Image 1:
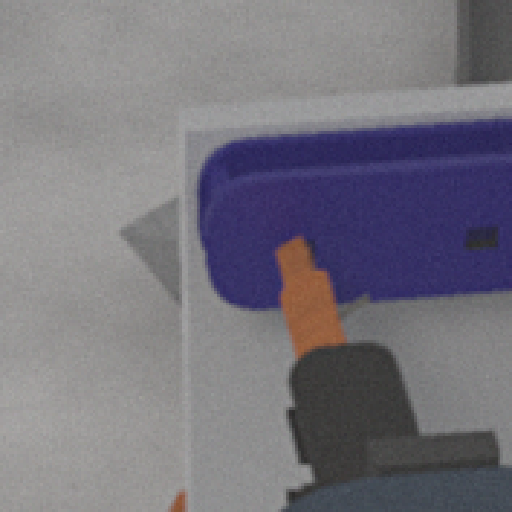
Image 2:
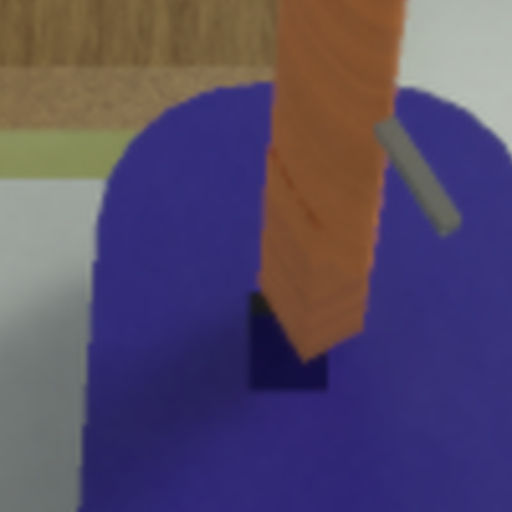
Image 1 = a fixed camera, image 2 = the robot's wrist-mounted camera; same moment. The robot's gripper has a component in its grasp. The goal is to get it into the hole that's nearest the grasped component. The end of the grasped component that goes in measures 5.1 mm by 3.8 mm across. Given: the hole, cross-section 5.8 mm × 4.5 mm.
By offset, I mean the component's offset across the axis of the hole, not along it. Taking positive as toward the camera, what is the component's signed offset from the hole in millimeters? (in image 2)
-1.2 mm
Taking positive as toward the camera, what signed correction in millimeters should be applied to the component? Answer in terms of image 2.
+1.2 mm
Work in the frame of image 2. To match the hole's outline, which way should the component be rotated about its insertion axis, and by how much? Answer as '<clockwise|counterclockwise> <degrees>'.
clockwise 29.8
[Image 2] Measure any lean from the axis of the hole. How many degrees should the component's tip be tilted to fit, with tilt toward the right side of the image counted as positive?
2.4°
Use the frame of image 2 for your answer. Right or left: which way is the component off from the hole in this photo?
It's off to the right.
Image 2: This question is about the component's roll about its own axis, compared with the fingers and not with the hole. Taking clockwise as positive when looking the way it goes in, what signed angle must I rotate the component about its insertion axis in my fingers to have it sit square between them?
29.8°
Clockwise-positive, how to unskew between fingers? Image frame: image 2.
+29.8°
